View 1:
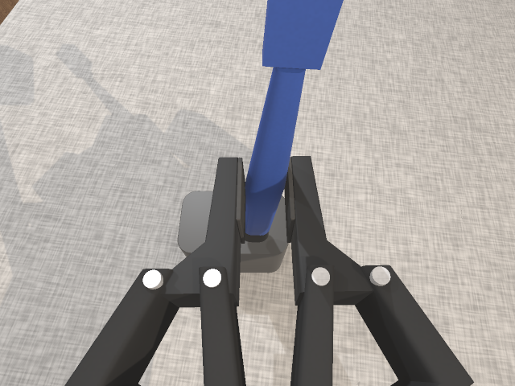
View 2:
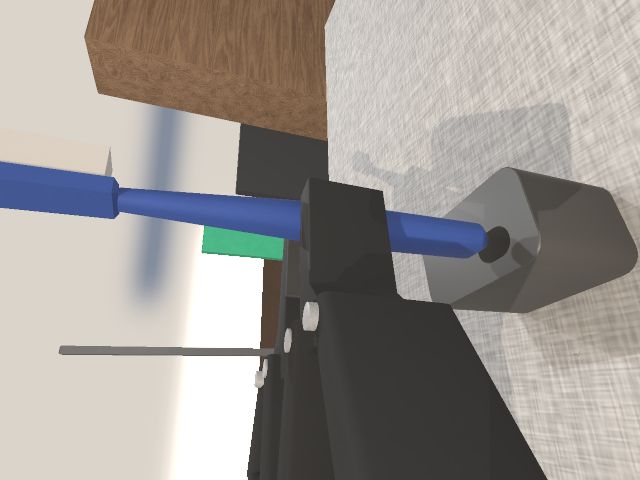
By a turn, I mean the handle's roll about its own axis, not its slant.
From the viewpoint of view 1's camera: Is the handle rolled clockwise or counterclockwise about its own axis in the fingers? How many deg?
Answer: 0°
